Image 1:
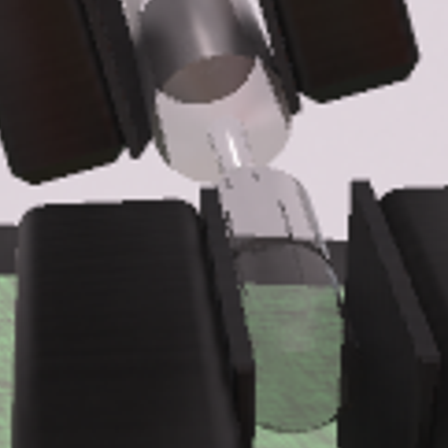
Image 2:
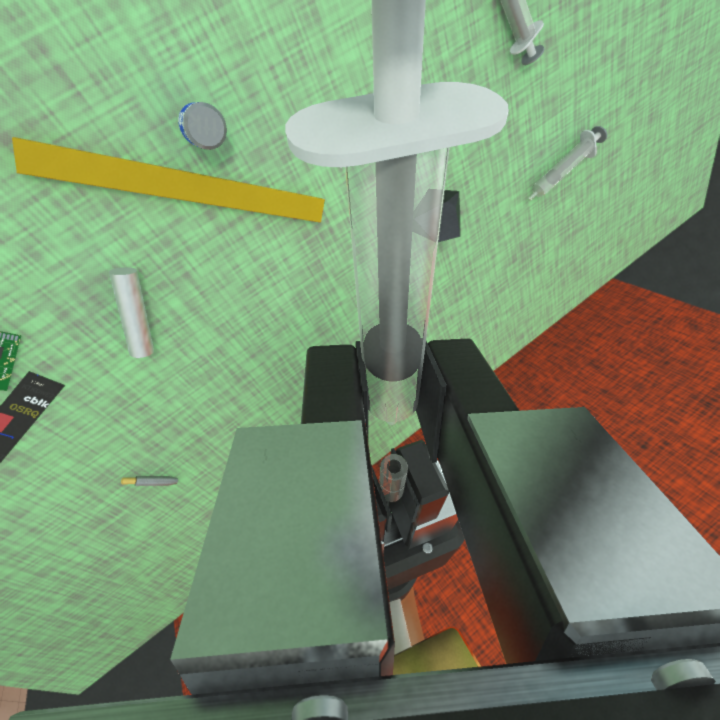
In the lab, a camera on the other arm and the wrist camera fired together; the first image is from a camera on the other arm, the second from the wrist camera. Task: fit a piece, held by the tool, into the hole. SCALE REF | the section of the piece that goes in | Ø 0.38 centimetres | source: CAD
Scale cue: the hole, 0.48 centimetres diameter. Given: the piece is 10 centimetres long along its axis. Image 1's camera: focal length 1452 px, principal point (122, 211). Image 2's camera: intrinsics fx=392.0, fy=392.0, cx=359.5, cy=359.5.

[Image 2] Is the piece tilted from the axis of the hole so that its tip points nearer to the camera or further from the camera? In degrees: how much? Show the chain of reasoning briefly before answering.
Tip at (391, 420)
50 mm back along its center line: (393, 304)
If it were straight, that would be at (402, 303)
The difference has a component of 1.5 px nearer to the camera
At about 3.47 px/mm, that's 1.5 / 3.47 = 0.4 mm
Its rear end leans asin(0.4 / 50) = 0° that way
Answer: 0°
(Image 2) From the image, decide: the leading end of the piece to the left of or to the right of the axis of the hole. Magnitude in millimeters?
2.4 mm left
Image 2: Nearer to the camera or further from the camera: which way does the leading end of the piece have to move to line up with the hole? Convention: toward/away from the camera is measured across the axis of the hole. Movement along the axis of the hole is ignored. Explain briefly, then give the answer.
Image 2: tip at (391, 420), hole at (394, 466)
Image 1: tip at (241, 179), hole at (255, 214)
Let g be the gap along the axis, d the offset away from image 2's camera, and s the offset to the right in image 2
s ≈ -2.4 mm
In image 2 it looks 13.3 mm out along the axis: 0.38 g + 0.93 d + 0.02 s = 13.3
In image 1 it looks 3.6 mm out along the axis: 0.51 g - 0.83 d + 0.23 s = 3.6
Solving: g = 18.9 mm, d = 6.6 mm
Answer: Nearer
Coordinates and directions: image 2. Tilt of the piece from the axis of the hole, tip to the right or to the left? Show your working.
Tip at (391, 420)
50 mm back along its center line: (393, 304)
If it were straight, that would be at (402, 303)
The difference has a component of 8.5 px to the left
At about 4.9 px/mm, that's 8.5 / 4.9 = 1.7 mm
Its rear end leans asin(1.7 / 50) = 2° that way, so its tip points to the right
Answer: Right
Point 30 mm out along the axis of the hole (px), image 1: (218, 65)
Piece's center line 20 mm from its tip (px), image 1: (213, 93)
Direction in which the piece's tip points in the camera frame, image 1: [0.08, 0.48, -0.87]
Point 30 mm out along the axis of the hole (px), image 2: (399, 423)
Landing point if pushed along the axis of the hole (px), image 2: (389, 446)
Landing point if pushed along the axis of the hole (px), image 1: (267, 286)
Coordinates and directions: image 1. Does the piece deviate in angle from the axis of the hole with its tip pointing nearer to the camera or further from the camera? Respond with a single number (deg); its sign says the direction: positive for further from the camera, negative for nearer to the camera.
0
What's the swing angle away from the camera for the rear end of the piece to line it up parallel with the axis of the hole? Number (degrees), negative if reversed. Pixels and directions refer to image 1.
0
